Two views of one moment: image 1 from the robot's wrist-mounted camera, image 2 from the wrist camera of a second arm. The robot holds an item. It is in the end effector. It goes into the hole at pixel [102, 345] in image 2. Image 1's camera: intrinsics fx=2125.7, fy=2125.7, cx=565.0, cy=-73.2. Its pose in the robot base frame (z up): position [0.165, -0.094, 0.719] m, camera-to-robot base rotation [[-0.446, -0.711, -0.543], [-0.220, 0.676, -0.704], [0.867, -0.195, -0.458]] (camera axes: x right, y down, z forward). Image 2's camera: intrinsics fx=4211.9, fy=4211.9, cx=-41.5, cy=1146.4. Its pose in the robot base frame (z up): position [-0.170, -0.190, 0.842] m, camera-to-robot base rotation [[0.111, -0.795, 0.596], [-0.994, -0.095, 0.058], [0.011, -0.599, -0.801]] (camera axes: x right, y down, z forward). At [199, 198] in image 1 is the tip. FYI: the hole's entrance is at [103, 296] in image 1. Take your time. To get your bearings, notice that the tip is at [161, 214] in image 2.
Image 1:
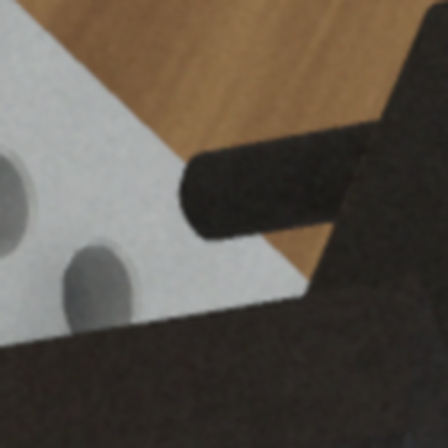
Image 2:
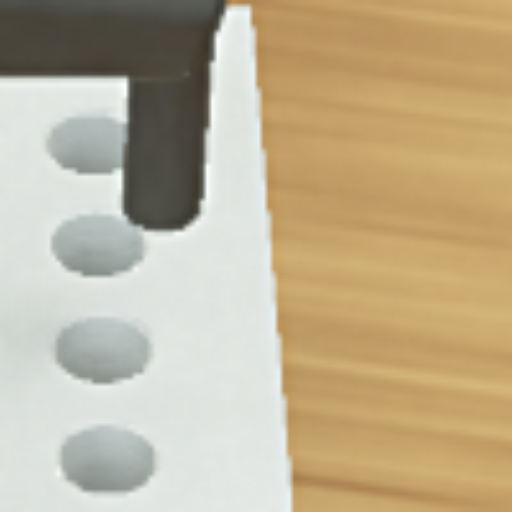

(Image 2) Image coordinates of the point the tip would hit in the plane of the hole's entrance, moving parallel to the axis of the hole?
[155, 312]
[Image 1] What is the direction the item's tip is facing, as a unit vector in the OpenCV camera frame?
[-0.87, 0.19, 0.46]
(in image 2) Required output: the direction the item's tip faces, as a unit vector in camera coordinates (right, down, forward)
[-0.01, 0.60, 0.80]
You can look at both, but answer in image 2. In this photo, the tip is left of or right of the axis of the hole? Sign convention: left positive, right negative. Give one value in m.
-0.004
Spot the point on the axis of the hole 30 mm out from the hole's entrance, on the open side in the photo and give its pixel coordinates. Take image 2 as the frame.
[118, 36]
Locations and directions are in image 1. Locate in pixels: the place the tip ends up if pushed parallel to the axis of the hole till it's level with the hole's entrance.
[88, 217]
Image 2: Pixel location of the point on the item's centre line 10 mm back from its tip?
[167, 110]
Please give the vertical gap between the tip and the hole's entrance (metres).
0.010 m
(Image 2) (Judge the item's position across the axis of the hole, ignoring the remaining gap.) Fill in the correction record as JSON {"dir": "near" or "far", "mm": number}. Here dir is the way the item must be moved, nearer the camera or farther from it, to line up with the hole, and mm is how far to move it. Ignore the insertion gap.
{"dir": "near", "mm": 4}
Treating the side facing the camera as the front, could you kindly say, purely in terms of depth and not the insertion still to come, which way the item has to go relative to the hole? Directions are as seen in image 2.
Toward the front
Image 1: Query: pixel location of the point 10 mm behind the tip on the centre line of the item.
[315, 178]
